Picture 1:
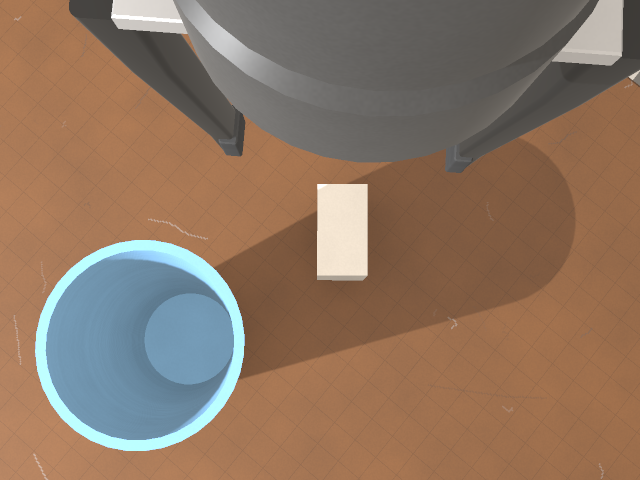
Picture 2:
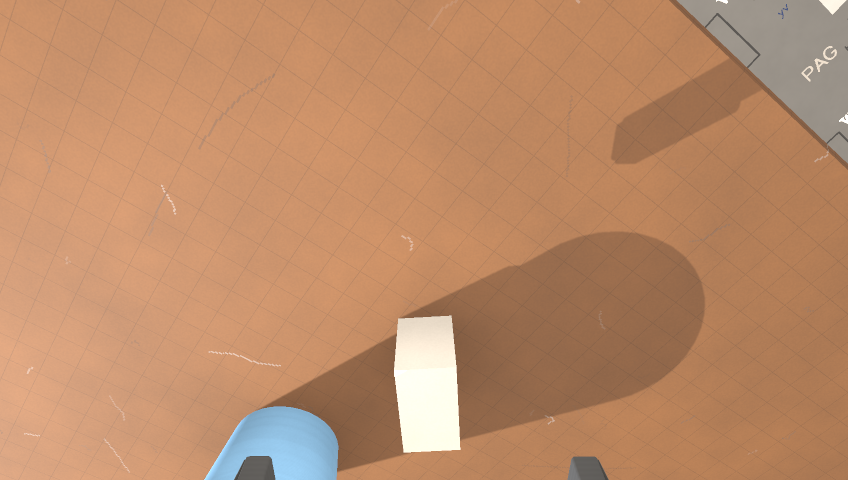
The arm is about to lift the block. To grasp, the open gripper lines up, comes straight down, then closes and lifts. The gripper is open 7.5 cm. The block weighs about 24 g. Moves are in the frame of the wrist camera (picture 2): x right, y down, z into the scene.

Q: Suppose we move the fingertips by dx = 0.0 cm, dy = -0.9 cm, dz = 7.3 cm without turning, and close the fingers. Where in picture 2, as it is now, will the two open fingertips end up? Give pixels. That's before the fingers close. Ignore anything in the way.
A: [331, 365] and [515, 365]

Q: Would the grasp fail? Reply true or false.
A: false
